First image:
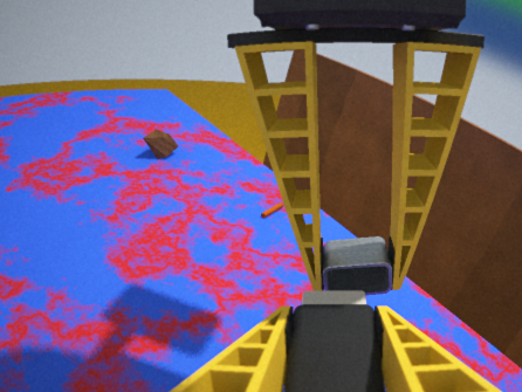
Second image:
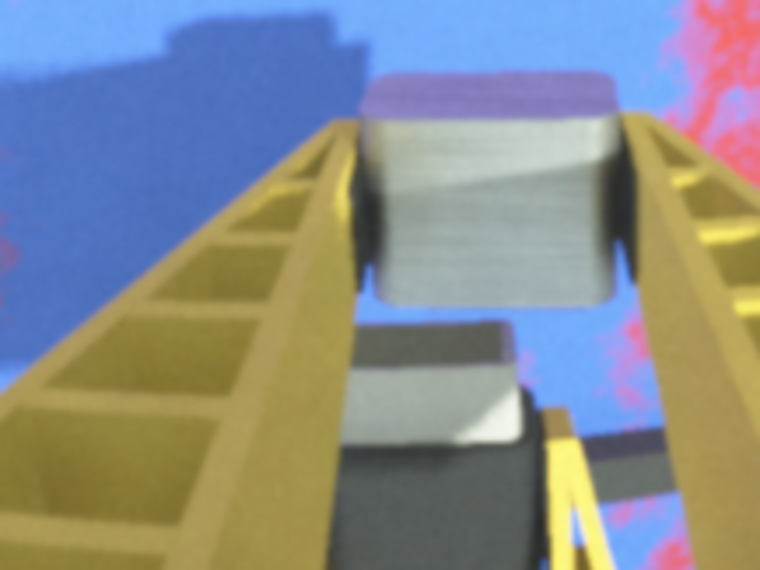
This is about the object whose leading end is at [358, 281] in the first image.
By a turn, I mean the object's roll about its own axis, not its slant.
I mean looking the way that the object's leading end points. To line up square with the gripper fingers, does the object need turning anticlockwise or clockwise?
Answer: anticlockwise
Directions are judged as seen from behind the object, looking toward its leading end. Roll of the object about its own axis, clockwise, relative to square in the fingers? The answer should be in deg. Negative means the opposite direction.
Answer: 4
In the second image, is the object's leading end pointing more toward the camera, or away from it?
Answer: away
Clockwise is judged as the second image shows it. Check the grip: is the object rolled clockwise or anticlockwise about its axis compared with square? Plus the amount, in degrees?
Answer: 4 degrees clockwise
